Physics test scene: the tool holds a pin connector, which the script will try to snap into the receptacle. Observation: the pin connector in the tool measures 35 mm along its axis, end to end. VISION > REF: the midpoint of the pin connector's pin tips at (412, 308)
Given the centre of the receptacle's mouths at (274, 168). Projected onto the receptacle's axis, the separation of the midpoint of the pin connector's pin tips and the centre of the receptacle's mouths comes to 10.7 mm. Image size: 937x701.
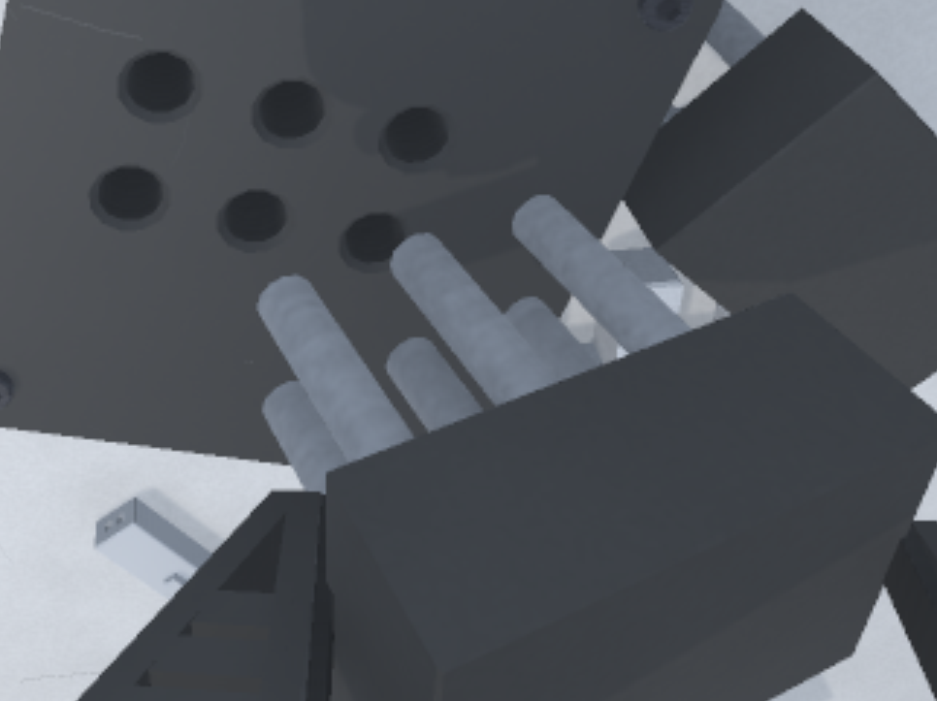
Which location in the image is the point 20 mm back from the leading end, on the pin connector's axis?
(548, 484)
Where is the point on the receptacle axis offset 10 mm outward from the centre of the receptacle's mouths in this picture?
(284, 235)
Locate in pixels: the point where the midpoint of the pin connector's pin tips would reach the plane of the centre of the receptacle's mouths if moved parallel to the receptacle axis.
(389, 233)
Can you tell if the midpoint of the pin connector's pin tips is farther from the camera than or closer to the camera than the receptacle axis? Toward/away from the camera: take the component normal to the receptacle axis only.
Farther
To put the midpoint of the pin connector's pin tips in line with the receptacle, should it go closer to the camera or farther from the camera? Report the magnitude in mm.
10 mm closer
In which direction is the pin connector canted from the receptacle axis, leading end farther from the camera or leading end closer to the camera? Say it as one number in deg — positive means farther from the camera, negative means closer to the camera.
-6
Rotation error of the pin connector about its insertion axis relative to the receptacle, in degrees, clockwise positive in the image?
-18
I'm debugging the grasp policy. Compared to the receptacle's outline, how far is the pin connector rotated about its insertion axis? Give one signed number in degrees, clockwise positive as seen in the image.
-18°
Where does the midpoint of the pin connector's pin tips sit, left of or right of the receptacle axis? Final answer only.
Right
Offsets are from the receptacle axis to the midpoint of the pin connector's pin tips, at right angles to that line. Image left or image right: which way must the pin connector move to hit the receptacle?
Image left
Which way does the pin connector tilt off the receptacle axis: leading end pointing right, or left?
Left
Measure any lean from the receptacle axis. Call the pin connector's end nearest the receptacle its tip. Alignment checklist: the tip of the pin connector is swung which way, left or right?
left
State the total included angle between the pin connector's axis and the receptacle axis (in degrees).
19
